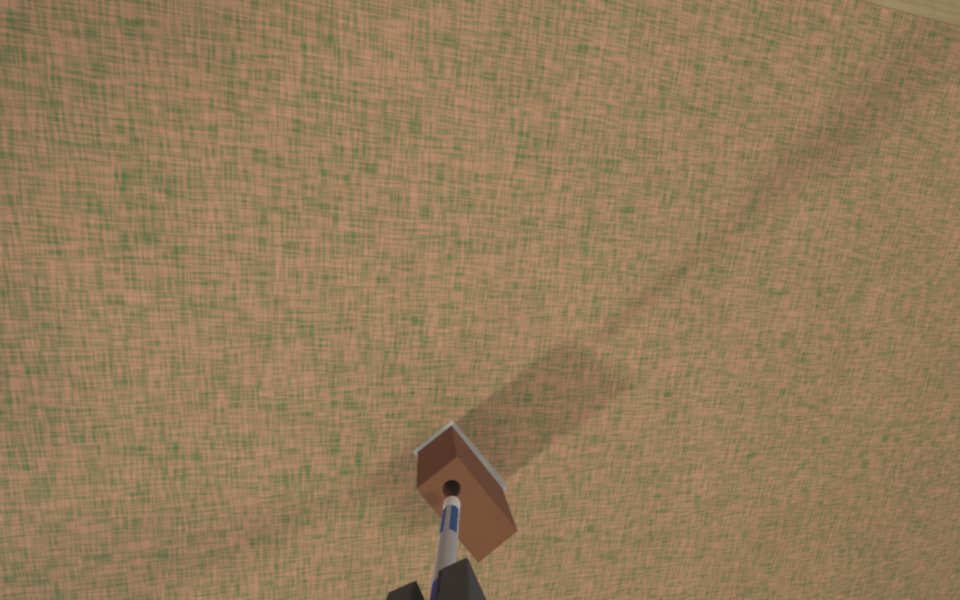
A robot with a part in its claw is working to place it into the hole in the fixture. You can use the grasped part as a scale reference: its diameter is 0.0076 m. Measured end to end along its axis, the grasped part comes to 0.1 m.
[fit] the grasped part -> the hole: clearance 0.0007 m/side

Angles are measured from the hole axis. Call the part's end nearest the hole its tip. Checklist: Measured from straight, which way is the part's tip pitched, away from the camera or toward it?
The tip is pitched 4° away from the camera.

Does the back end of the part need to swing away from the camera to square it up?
Yes

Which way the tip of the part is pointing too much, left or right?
It points too much to the right.

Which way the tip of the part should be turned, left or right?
It should be turned to the left.
